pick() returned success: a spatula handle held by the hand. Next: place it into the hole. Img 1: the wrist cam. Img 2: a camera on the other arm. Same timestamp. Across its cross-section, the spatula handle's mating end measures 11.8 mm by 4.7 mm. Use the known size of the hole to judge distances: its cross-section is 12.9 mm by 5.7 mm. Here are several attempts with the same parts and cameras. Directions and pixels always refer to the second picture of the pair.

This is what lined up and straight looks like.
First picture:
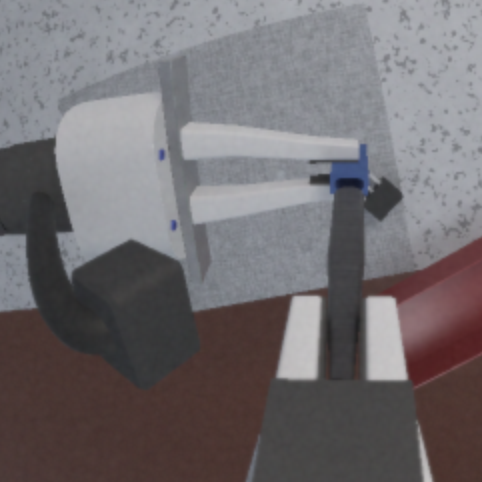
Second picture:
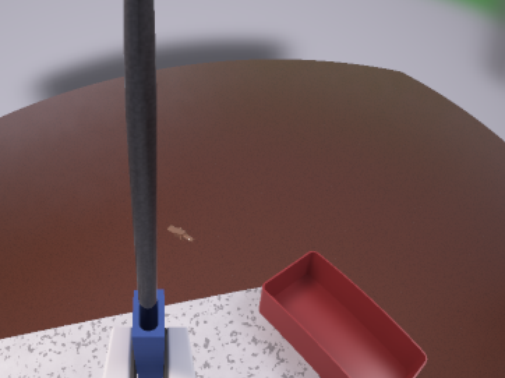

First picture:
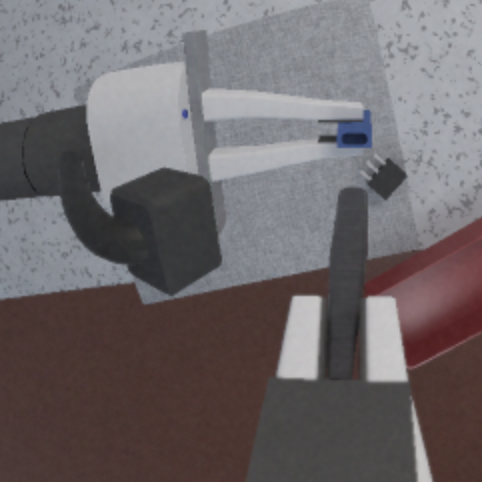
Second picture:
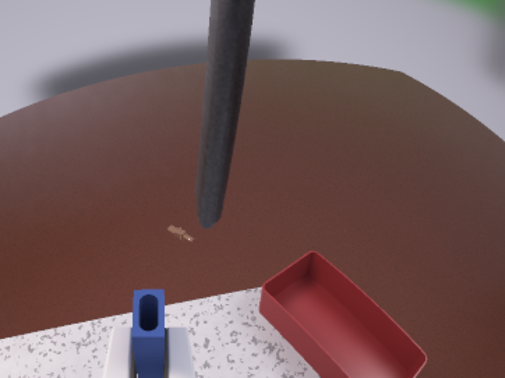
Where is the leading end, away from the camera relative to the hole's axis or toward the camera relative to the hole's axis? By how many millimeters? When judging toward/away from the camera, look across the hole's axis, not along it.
away, 1 mm

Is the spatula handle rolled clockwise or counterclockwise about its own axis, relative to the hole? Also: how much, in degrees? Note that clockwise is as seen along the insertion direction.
clockwise, 1°

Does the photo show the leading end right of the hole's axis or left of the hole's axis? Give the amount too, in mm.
right, 12 mm
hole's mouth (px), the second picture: [148, 312]

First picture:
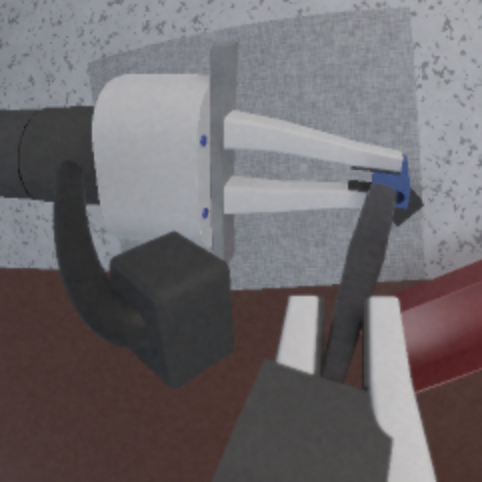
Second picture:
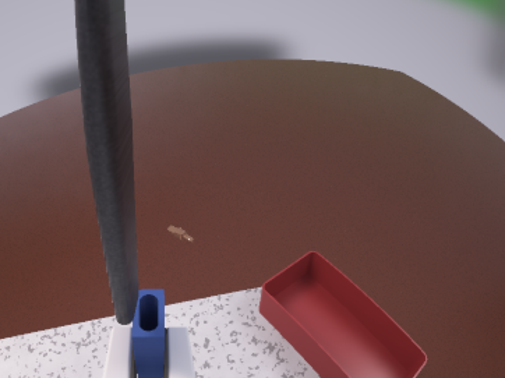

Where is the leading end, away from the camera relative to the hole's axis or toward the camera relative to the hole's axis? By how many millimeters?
toward, 3 mm

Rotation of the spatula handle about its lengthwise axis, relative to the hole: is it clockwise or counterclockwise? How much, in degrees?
clockwise, 9°

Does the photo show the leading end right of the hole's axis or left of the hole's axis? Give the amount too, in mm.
left, 6 mm
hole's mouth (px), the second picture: [148, 312]
